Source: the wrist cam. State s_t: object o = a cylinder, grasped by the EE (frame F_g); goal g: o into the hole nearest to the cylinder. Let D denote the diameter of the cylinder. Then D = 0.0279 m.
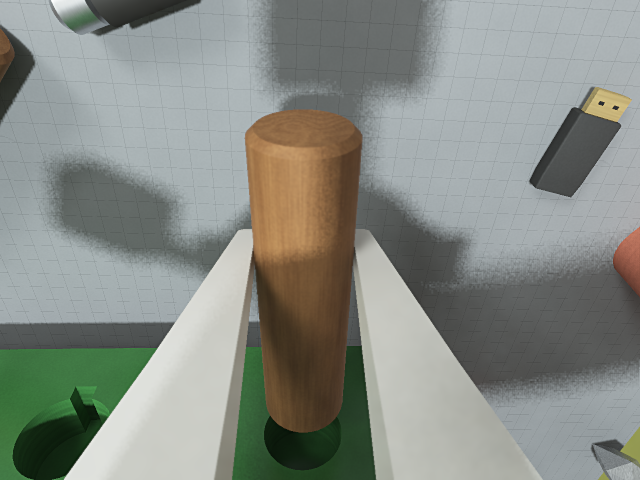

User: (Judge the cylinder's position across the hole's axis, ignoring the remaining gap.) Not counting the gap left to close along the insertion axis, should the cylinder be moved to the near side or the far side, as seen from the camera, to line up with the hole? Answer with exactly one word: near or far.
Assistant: near
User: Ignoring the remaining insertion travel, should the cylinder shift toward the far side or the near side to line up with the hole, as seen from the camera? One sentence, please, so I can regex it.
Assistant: It should shift toward the near side.
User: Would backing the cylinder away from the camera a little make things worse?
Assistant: Yes
